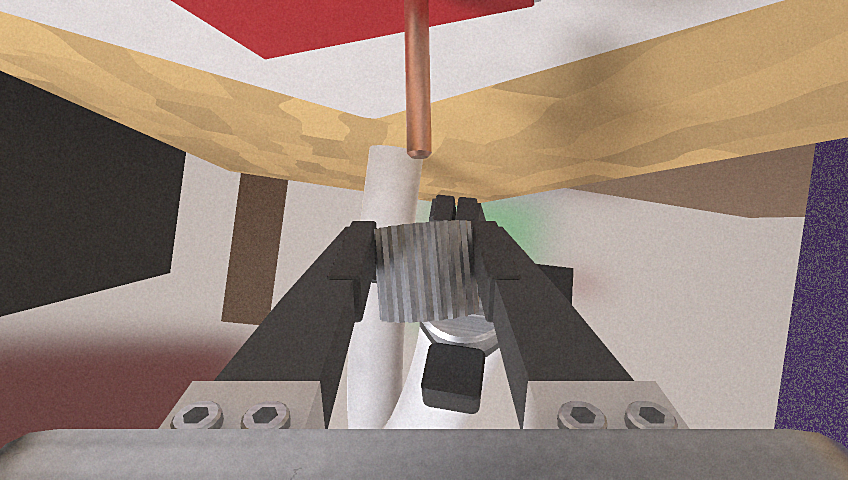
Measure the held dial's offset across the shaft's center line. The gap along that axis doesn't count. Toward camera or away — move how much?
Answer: 3.7 mm away from the camera.

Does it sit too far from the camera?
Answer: No.

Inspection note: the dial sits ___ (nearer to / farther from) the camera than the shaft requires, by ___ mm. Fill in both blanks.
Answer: Nearer to, 3.7 mm

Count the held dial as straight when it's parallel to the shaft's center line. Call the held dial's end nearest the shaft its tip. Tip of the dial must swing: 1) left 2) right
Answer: 2

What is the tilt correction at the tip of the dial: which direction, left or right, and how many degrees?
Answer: Right, 4°
